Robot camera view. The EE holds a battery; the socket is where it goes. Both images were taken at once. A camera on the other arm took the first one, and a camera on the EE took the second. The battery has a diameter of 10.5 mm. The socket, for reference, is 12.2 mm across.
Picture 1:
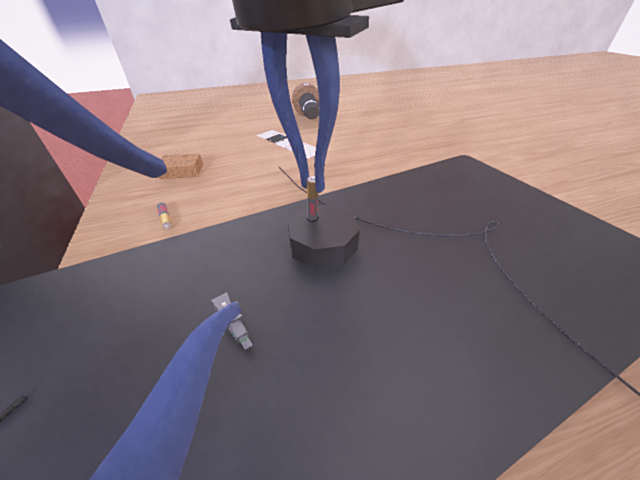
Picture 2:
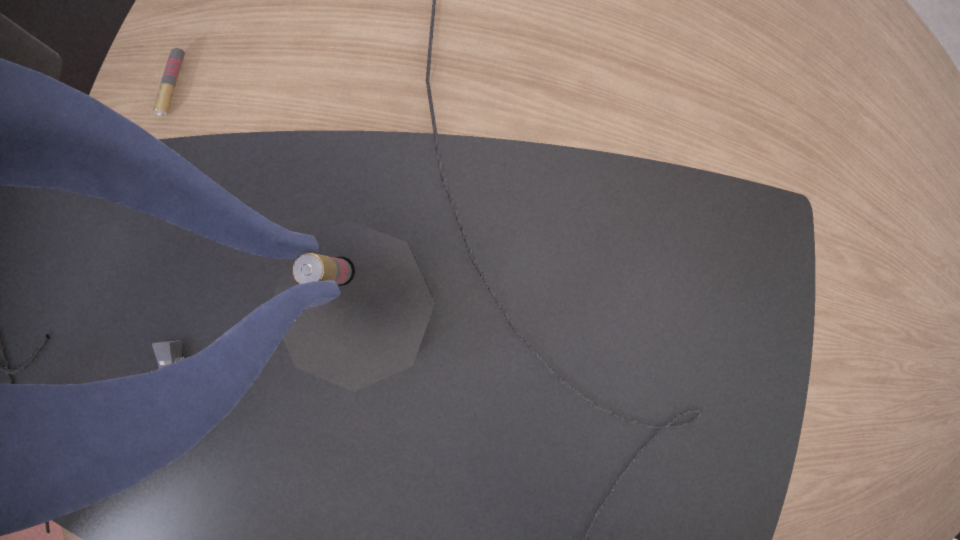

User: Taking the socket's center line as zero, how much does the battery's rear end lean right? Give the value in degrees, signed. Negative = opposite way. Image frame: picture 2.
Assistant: 1
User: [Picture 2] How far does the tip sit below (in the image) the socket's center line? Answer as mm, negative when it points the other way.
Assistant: 0
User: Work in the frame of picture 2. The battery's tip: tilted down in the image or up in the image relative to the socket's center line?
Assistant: Up
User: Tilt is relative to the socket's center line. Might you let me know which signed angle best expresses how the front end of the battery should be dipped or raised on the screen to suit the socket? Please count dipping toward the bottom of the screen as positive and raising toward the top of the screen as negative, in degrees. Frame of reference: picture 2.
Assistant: +2°
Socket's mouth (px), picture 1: [312, 218]
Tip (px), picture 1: [312, 217]
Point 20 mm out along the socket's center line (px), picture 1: [312, 201]
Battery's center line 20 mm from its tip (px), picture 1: [312, 201]
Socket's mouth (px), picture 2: [340, 271]
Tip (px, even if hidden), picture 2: [339, 271]
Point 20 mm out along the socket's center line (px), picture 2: [328, 268]
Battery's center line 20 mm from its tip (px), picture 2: [327, 270]
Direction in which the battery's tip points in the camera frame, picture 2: [-0.12, 0.01, 0.99]
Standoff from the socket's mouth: 1 mm
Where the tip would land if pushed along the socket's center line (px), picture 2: [340, 271]
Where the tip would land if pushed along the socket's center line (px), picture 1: [312, 218]
